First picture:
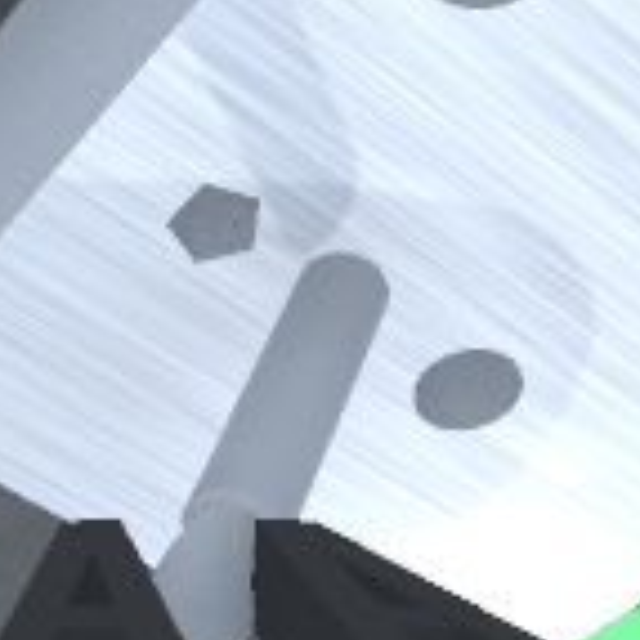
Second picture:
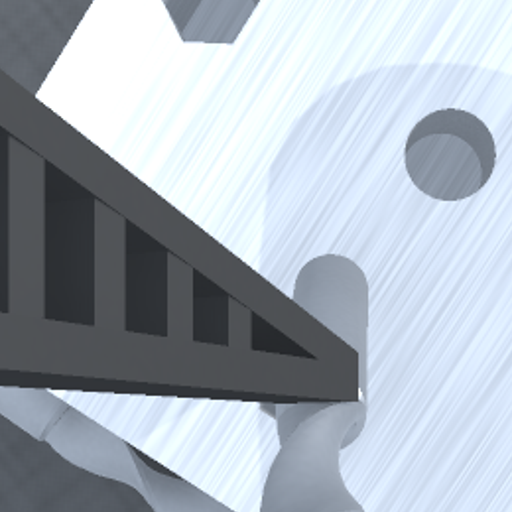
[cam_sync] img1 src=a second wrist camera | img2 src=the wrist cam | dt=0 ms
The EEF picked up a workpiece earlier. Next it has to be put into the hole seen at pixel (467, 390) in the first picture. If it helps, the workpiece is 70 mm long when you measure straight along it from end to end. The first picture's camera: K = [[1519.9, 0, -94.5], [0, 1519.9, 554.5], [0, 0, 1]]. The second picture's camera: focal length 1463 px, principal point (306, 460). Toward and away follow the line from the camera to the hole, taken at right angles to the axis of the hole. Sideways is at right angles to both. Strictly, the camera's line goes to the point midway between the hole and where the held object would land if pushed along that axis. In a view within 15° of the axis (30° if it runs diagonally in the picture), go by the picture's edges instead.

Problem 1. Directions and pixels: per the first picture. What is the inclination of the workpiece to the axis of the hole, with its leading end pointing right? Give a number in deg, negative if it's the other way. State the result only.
19

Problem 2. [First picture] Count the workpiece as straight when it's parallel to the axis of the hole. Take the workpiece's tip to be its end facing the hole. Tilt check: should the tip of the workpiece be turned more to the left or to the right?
left

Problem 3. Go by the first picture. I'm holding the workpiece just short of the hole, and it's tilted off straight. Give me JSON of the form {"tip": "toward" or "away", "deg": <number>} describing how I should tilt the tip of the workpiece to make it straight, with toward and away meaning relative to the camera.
{"tip": "toward", "deg": 9}

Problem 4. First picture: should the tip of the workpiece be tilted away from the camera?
no

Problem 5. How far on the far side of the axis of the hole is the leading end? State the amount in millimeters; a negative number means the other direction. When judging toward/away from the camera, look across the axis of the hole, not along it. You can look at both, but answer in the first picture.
-15.8

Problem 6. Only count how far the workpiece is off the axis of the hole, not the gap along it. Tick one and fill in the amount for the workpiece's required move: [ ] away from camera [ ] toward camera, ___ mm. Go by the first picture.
Away from camera, 15.8 mm

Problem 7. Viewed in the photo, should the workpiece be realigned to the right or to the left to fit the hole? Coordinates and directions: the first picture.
Right

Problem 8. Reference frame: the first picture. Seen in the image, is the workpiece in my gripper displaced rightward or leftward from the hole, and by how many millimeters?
Leftward, 7.3 mm

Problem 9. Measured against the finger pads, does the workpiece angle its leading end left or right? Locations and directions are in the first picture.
Right
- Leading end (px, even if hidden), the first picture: (345, 286)
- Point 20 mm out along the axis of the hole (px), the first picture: (513, 557)
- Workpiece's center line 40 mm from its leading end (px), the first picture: (191, 623)
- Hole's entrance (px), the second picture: (450, 154)
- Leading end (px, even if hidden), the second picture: (331, 287)
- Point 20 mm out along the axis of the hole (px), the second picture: (463, 125)
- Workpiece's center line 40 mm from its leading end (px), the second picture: (316, 461)
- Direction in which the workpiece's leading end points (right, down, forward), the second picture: [0.04, -0.42, 0.90]
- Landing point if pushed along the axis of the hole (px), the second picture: (331, 288)
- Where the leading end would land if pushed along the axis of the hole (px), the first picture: (341, 269)
